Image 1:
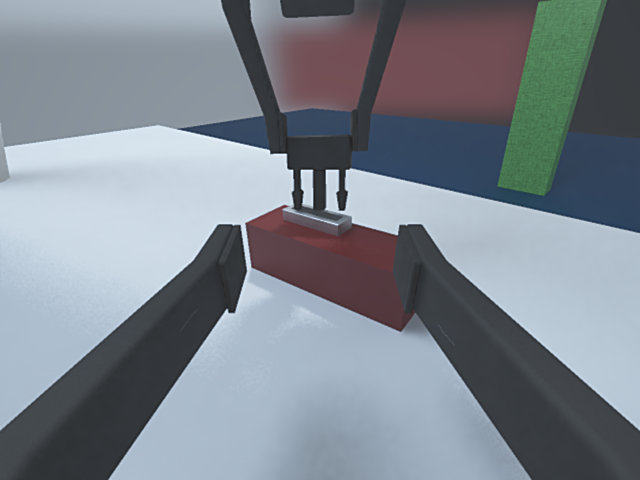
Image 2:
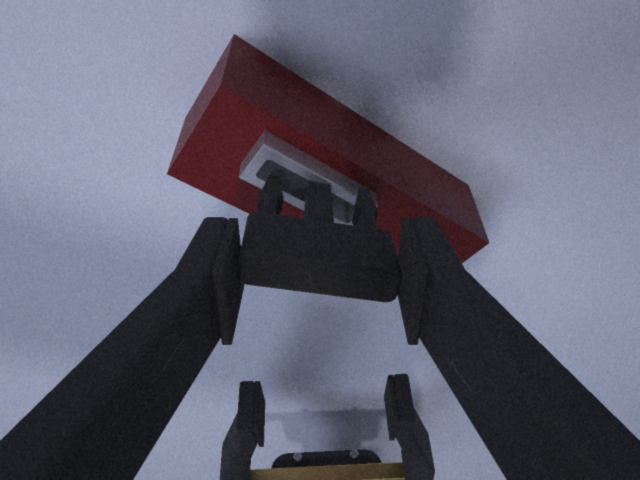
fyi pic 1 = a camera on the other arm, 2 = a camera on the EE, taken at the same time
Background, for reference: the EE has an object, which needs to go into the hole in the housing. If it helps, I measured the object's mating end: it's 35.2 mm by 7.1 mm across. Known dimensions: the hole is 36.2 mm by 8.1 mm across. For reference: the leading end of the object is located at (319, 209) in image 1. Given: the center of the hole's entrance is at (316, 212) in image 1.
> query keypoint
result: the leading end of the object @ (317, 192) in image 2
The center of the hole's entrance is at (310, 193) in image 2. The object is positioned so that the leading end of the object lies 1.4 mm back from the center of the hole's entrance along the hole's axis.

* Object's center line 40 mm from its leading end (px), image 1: (318, 143)
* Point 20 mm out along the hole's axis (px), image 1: (315, 181)
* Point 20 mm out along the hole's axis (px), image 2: (310, 238)
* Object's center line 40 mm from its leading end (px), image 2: (320, 268)
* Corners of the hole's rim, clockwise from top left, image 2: (267, 158), (362, 209), (347, 224), (254, 175)
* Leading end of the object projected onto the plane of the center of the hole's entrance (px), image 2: (317, 189)
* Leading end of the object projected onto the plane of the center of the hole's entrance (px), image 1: (320, 211)

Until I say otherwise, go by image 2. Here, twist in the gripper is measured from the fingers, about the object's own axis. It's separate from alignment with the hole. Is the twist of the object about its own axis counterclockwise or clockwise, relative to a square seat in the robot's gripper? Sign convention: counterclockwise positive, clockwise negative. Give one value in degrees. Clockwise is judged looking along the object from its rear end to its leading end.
-10.2

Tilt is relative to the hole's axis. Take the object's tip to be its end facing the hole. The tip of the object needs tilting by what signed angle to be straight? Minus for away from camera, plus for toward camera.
+12.2°

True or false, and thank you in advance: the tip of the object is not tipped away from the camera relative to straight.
False

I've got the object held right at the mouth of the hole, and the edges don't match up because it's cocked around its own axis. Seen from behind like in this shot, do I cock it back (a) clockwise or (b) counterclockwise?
a

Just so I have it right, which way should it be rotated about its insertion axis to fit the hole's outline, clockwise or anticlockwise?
Clockwise

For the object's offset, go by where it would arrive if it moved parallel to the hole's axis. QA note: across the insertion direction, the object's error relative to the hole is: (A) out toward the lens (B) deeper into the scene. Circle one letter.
A
